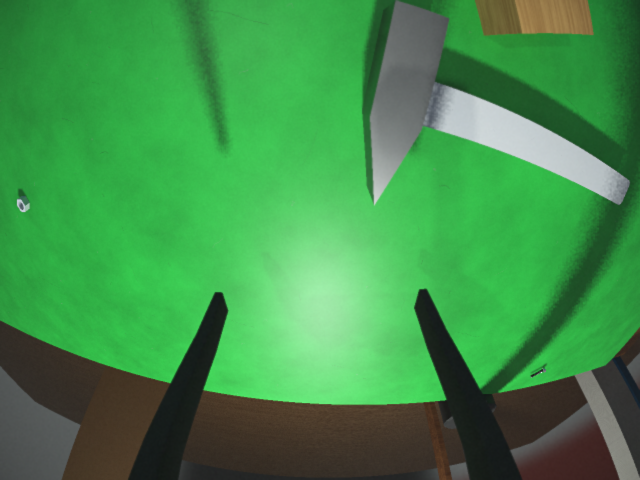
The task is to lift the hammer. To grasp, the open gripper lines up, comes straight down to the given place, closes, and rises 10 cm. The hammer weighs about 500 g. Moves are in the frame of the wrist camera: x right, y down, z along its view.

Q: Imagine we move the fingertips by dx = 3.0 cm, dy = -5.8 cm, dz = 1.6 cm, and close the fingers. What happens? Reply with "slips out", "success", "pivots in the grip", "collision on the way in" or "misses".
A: pivots in the grip

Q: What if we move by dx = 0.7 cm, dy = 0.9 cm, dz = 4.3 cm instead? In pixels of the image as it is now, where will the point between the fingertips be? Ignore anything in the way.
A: (331, 302)

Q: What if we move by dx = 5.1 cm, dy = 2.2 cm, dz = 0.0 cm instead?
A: (416, 340)
